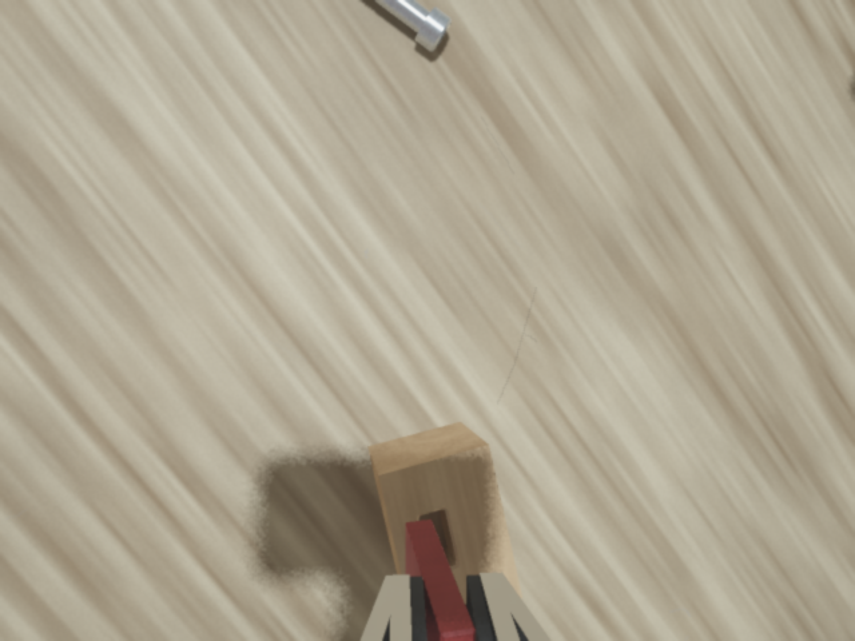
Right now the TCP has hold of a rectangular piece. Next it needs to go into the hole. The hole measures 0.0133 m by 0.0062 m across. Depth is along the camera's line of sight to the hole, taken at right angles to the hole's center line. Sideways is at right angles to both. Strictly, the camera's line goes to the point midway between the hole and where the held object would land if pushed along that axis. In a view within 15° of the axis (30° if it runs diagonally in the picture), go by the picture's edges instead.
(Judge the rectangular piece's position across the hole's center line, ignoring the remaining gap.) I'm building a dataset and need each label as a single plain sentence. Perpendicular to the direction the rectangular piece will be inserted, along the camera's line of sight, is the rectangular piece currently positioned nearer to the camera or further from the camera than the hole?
It is positioned nearer to the camera.
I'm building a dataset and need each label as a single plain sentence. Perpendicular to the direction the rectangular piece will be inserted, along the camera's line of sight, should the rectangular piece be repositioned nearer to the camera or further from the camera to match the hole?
It should be repositioned further from the camera.
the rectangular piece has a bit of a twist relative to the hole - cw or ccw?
cw
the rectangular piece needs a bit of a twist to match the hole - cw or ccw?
ccw
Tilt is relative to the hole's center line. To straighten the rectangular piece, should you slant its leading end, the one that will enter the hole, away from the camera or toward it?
away
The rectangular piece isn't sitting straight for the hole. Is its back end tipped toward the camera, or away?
Away
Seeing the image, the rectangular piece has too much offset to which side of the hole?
The left
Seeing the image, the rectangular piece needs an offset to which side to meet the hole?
The right
